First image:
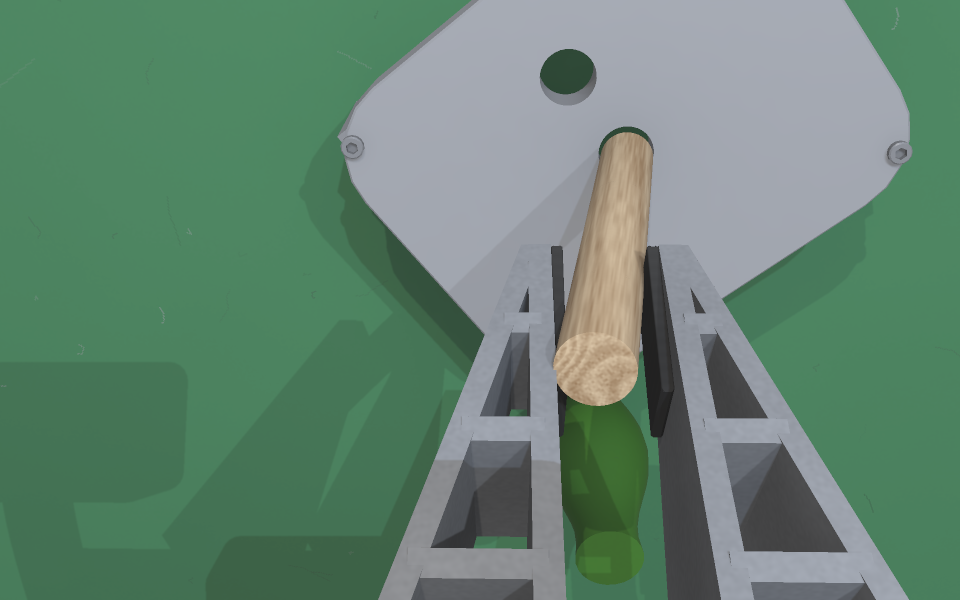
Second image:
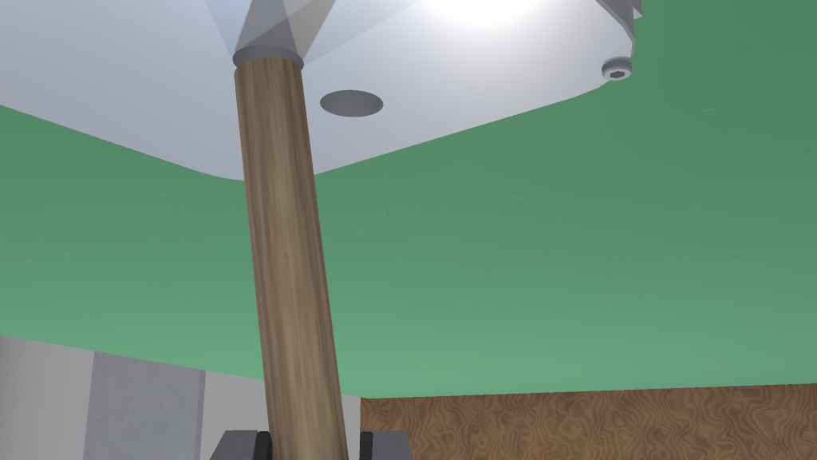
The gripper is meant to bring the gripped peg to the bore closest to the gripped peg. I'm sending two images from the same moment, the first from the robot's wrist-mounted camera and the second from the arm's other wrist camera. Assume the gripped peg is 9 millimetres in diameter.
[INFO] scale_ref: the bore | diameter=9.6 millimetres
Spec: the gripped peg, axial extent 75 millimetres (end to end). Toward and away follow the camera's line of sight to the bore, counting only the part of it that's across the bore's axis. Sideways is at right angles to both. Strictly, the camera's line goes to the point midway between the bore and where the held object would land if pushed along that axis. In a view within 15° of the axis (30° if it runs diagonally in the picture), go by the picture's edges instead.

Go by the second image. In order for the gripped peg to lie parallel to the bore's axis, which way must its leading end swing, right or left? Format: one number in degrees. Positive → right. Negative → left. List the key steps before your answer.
Leading end at [267, 73]
30 mm back along its center line: [291, 288]
If it were straight, that would be at [256, 290]
The difference has a component of 35.2 px right
At about 8.06 px/mm, that's 35.2 / 8.06 = 4.4 mm
Its rear end leans asin(4.4 / 30) = 8° that way, so its leading end points left
Answer: 8

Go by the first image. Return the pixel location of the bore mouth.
[626, 153]

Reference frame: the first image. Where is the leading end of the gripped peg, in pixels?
[626, 157]

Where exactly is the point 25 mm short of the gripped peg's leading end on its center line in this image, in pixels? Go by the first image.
[619, 207]

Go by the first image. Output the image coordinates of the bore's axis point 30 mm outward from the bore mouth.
[646, 216]

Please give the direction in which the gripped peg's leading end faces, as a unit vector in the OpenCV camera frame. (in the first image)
[0.17, -0.43, 0.89]

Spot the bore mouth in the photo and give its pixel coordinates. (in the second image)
[268, 62]

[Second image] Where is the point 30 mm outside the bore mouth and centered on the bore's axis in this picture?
[256, 277]

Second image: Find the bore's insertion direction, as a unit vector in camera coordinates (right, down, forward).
[0.00, -0.96, 0.28]

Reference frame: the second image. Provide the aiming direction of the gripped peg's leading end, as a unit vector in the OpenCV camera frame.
[-0.14, -0.95, 0.26]

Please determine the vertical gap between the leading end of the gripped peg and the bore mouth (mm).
1.8

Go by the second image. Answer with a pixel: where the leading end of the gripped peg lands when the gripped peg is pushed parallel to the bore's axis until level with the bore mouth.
[268, 61]

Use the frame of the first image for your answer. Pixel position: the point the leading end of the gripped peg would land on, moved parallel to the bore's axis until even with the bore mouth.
[625, 154]

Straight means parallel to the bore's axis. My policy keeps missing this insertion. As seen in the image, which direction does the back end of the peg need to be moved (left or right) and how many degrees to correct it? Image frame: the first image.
Right, 8 degrees

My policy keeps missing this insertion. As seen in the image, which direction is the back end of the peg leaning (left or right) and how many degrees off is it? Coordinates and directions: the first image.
Left, 8 degrees
